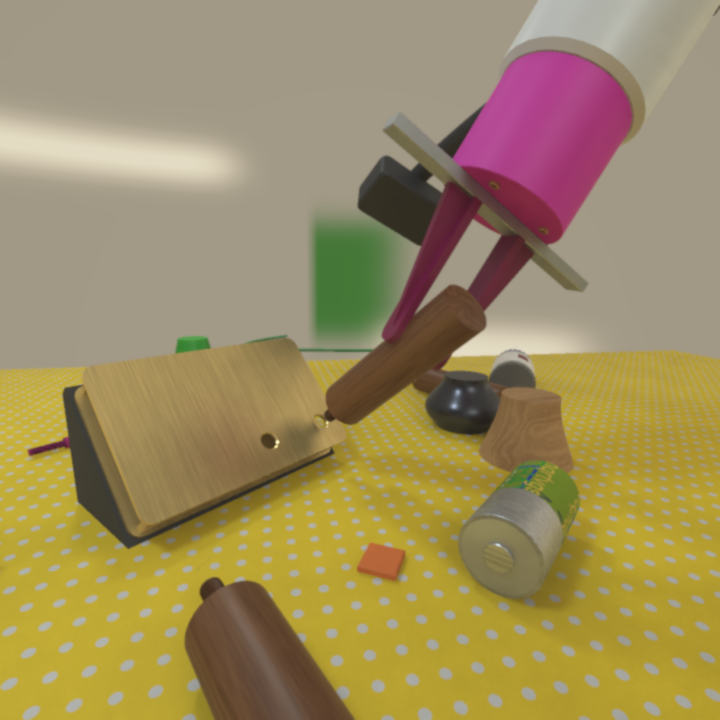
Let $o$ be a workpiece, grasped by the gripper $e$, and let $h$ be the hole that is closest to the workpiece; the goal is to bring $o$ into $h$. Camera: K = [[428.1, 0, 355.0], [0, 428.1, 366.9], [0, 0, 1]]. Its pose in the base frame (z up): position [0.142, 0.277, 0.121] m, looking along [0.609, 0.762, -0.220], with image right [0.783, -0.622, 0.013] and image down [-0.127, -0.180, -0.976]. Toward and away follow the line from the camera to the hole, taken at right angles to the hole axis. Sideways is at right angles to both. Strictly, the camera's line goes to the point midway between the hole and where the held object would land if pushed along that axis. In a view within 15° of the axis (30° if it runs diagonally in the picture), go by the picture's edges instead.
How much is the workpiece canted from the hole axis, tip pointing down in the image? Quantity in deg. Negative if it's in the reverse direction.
-1
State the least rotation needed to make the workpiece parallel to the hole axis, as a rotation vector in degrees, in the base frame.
[-3, 2, 3]
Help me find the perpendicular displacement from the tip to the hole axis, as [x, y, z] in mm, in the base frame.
[-1.7, -0.1, 0.3]
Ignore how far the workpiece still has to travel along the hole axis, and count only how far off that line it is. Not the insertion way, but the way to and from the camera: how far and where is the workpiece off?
1.6 mm too far from the camera
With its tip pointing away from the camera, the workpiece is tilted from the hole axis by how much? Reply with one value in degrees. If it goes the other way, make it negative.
5
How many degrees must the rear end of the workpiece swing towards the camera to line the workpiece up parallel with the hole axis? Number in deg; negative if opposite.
-5
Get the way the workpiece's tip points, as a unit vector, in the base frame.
[-0.08, 0.78, -0.63]
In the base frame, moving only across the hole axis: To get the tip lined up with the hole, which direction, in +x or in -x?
-x
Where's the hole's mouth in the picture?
[320, 421]
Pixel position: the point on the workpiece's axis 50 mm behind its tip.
[376, 378]
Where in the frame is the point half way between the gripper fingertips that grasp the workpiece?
[409, 355]
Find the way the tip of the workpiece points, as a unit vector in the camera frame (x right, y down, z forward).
[-0.55, 0.48, 0.68]
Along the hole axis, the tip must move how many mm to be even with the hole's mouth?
7.0 mm
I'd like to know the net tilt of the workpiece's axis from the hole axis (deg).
5°
